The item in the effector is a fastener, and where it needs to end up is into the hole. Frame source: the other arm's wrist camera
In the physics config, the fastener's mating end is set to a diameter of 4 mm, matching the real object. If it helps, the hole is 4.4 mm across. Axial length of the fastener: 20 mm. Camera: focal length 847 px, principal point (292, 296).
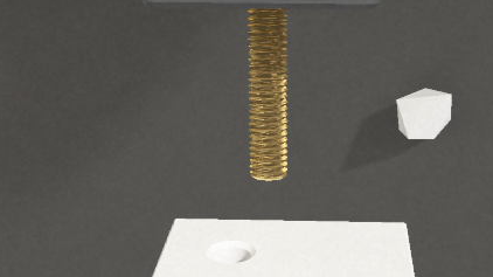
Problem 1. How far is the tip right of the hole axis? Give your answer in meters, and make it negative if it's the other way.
+0.0043
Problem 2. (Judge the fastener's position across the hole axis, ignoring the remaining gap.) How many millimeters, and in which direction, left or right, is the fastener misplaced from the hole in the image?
4.3 mm, right
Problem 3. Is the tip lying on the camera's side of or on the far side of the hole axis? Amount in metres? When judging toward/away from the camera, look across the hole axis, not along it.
0.0003 m to the far side
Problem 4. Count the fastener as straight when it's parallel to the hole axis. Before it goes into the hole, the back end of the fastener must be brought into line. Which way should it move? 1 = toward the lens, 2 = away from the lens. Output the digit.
1
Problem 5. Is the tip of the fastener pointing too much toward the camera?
Yes
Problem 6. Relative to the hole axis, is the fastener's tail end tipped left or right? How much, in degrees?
1° right
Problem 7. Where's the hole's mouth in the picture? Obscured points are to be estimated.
(230, 251)
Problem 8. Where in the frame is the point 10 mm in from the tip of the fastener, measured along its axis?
(268, 78)
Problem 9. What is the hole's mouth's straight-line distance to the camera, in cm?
9.3 cm
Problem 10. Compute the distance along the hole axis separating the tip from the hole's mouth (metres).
0.0087
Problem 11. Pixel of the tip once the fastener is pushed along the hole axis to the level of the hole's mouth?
(270, 249)
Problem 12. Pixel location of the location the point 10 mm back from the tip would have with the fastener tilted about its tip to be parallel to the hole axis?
(267, 80)
